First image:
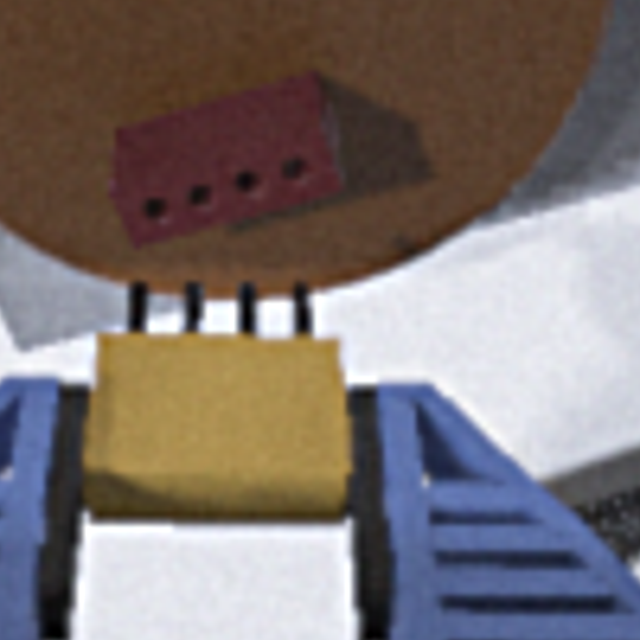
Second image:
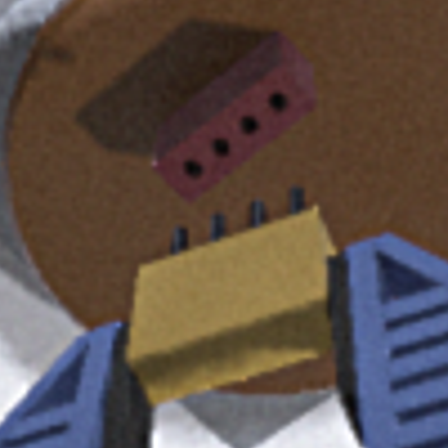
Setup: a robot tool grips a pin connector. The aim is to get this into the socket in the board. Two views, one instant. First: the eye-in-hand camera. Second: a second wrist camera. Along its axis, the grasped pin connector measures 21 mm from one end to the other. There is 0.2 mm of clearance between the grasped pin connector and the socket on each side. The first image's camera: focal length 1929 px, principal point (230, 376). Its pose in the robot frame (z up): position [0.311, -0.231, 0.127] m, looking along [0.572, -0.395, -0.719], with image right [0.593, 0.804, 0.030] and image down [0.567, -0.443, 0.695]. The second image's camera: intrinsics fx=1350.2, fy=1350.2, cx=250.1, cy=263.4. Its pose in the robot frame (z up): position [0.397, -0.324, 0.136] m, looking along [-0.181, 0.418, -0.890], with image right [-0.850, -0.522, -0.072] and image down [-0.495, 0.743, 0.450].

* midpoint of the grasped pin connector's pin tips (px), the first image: (220, 290)
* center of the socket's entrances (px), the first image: (225, 190)
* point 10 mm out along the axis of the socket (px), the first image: (224, 271)
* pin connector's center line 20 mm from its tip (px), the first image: (216, 493)
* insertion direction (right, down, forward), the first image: [0.01, -0.62, 0.79]
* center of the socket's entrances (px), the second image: (233, 136)
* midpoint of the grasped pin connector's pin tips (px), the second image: (238, 212)
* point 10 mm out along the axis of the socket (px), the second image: (232, 188)
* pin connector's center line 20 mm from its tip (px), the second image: (235, 350)
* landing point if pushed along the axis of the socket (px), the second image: (239, 142)
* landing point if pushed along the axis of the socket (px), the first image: (221, 181)
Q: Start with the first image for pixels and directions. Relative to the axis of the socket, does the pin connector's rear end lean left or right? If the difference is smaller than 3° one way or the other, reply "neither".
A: neither
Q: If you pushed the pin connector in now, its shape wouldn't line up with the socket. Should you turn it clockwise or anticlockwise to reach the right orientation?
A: Turn it anticlockwise.
